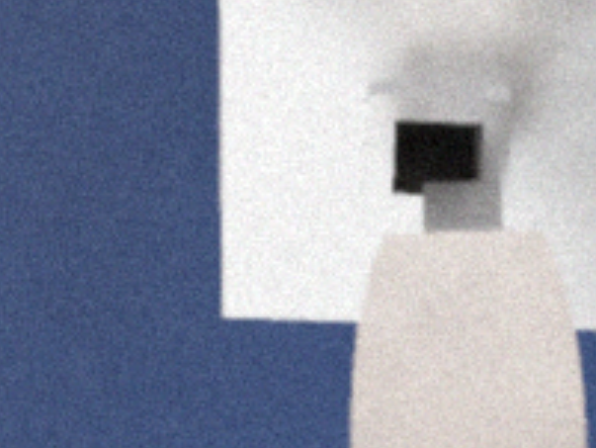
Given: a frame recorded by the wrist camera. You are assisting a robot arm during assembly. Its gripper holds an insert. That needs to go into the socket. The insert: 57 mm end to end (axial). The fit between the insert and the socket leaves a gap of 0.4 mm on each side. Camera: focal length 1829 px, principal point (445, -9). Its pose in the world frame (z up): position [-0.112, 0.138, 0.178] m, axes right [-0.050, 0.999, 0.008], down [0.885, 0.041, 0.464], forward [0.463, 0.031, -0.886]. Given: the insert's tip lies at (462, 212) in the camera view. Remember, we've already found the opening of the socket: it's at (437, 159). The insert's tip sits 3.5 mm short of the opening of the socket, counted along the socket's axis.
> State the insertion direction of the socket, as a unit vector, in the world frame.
[0.00, 0.00, -1.00]
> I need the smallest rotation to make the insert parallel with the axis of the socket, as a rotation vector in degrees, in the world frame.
[0, 0, 0]
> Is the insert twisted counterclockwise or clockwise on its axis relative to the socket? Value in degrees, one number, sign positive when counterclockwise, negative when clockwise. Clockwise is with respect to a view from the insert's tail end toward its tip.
+4.5
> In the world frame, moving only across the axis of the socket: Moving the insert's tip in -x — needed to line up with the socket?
yes
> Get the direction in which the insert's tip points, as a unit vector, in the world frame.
[0.00, 0.00, -1.00]
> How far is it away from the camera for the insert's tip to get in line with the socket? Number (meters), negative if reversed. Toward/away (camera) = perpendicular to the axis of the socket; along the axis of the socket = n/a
-0.004
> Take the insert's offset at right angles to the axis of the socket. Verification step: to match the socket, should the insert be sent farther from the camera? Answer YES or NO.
NO
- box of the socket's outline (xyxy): [392, 121, 482, 196]
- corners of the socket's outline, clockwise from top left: (396, 121), (482, 124), (477, 196), (392, 193)
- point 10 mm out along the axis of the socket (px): (437, 217)
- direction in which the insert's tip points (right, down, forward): [-0.01, -0.46, 0.89]
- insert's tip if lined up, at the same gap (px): (437, 178)
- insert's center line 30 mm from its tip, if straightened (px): (468, 417)
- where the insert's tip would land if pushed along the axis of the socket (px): (461, 192)
